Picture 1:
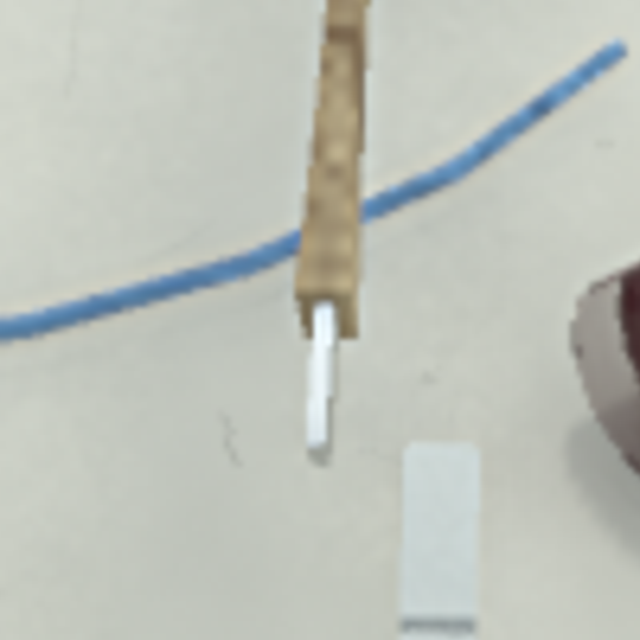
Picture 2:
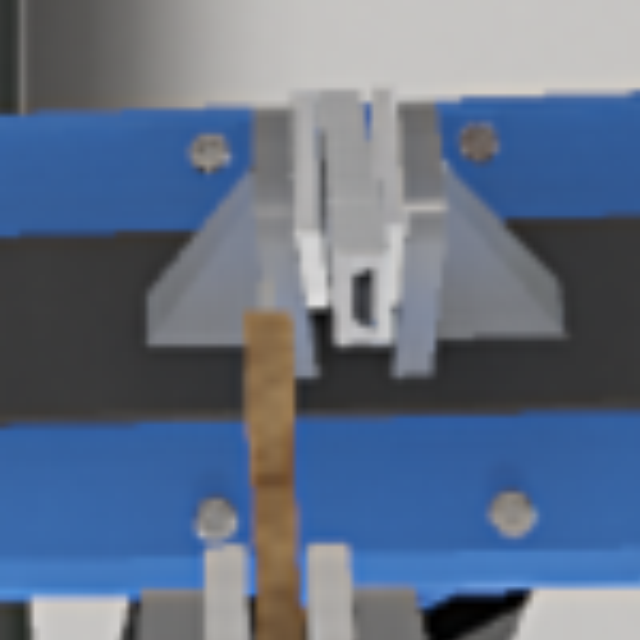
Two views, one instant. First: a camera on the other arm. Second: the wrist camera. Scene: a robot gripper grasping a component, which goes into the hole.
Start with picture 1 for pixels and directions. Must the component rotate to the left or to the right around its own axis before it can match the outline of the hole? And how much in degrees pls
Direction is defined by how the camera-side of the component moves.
Hard to tell from this view: probably between 24 deg left and 4 deg right. A closer look or another angle would help.

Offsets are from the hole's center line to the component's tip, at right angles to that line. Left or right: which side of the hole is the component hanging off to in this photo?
left

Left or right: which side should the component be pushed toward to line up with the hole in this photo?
right
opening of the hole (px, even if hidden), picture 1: (442, 467)
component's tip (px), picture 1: (317, 456)
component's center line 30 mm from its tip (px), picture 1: (348, 6)
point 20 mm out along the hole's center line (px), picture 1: (448, 160)
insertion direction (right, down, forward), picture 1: [-0.04, 0.77, -0.64]
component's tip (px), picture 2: (267, 301)
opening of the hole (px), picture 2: (364, 298)
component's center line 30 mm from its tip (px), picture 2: (276, 567)
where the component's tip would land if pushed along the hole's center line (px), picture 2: (267, 298)
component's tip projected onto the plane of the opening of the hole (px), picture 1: (317, 464)

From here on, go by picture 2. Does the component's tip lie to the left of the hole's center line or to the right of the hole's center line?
left

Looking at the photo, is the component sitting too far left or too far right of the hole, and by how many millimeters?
Too far left, 7.1 mm
